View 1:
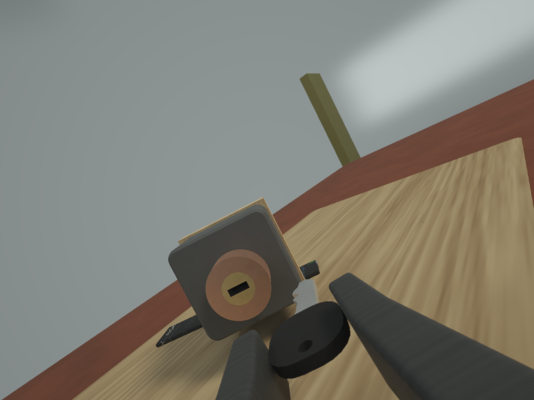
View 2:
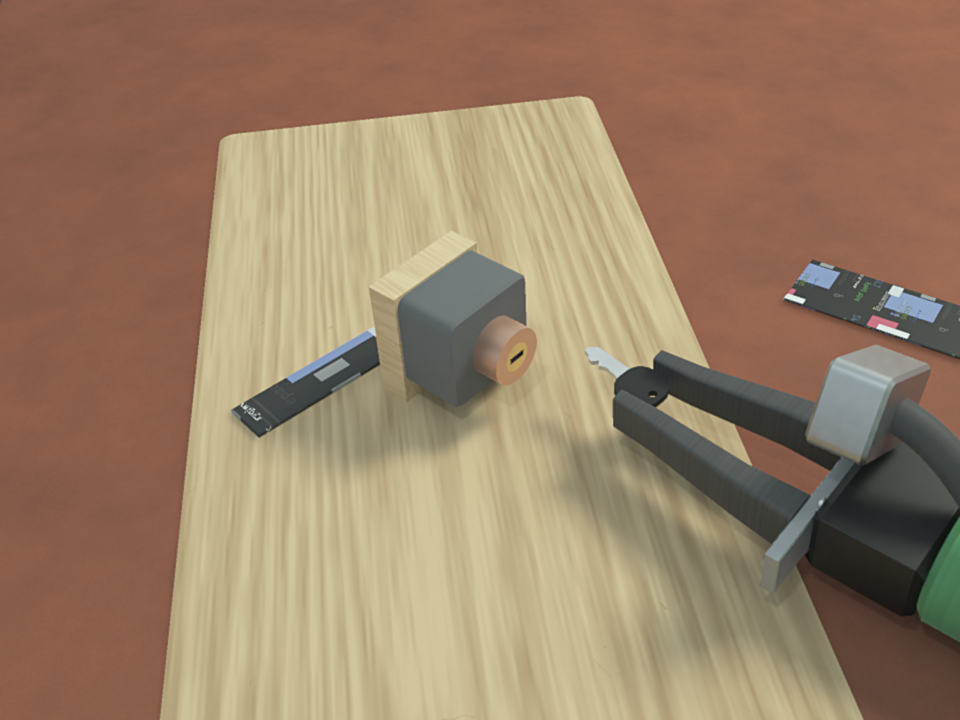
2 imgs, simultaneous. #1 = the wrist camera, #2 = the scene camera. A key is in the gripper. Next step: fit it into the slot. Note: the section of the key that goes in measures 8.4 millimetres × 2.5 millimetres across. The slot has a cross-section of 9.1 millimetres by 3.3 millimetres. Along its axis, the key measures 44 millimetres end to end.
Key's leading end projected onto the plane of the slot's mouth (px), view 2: (554, 333)
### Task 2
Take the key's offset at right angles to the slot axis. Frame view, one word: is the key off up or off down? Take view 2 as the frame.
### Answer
up
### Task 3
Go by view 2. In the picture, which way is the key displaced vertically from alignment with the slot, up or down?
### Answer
Up
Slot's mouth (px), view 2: (516, 357)
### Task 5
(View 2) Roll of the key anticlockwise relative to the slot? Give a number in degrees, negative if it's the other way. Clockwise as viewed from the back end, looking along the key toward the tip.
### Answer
+4
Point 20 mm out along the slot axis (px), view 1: (234, 307)
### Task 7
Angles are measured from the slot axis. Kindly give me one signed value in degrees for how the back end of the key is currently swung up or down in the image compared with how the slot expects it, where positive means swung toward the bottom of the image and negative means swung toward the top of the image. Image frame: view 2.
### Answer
+7°
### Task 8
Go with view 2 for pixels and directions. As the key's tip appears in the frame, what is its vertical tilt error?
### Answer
Tip tilted up
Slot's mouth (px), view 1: (238, 288)
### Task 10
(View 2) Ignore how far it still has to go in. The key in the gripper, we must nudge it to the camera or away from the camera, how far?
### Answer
To the camera, 20.7 mm.
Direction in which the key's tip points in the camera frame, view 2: [-0.65, -0.50, 0.57]
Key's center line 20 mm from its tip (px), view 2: (619, 373)
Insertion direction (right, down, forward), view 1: [-0.01, -0.06, 1.00]
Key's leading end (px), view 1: (304, 283)
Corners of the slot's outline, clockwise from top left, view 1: (227, 290), (246, 280), (249, 287), (230, 297)
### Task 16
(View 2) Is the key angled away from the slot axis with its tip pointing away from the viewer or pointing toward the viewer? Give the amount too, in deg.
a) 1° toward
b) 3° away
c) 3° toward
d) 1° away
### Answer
b
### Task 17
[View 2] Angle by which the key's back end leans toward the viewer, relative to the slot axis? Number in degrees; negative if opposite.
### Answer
+3
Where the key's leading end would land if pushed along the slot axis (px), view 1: (298, 269)
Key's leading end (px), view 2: (586, 350)
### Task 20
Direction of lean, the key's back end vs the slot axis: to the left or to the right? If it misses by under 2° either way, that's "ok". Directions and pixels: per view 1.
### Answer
Left
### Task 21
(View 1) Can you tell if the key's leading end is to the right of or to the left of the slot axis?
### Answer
Right
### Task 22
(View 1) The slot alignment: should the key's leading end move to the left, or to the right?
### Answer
Left
